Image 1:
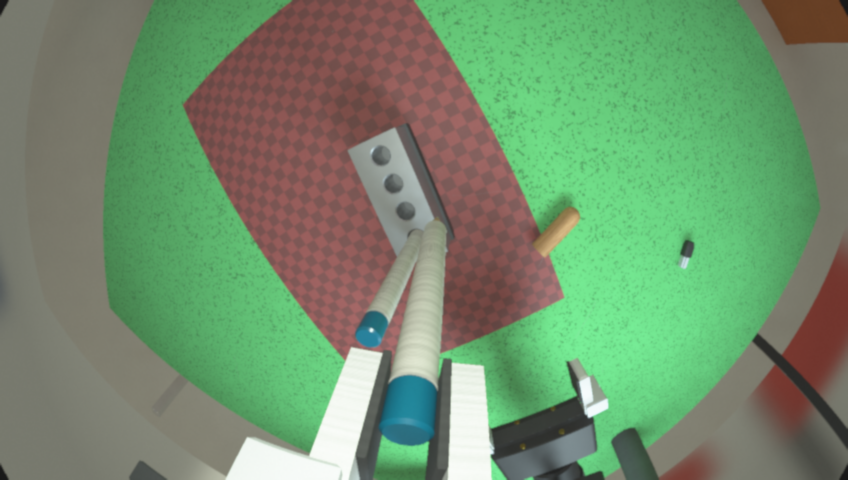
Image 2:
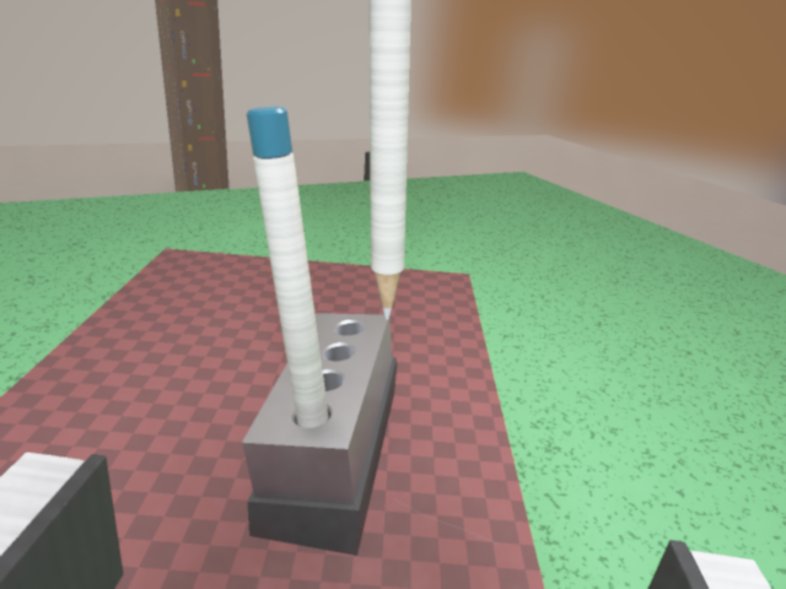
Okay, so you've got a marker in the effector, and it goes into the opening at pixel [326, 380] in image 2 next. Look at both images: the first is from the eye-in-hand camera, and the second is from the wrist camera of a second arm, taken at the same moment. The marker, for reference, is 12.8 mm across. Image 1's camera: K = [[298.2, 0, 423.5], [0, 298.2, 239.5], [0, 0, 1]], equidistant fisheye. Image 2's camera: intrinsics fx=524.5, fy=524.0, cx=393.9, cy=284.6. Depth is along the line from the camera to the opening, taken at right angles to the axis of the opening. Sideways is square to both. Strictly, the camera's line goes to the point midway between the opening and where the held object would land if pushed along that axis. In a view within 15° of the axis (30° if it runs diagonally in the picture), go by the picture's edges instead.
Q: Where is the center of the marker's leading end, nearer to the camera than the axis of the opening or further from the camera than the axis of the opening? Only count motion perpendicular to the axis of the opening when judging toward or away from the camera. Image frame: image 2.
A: nearer
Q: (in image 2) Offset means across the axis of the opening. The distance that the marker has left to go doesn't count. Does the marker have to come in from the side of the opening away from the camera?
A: No
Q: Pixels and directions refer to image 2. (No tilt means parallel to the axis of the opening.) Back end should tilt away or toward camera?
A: away
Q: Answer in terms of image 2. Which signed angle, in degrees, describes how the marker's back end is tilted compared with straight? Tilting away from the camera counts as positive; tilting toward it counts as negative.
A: -4°
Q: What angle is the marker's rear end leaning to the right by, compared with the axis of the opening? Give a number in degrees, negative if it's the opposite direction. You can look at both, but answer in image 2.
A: 3
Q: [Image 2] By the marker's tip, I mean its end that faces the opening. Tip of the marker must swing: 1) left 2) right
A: 2
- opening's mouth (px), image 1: (405, 211)
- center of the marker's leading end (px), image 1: (436, 217)
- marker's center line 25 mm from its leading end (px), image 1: (434, 231)
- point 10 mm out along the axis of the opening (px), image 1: (402, 215)
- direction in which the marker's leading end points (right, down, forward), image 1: [0.08, -0.40, 0.91]
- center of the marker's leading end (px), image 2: (387, 318)
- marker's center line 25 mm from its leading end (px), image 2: (387, 263)
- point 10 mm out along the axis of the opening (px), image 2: (324, 361)
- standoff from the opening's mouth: 3.44 cm
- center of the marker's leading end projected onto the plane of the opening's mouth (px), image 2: (391, 387)
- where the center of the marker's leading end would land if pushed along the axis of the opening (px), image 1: (442, 202)
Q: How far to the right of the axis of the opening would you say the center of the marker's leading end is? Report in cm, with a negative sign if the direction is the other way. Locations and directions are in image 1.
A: 2.11
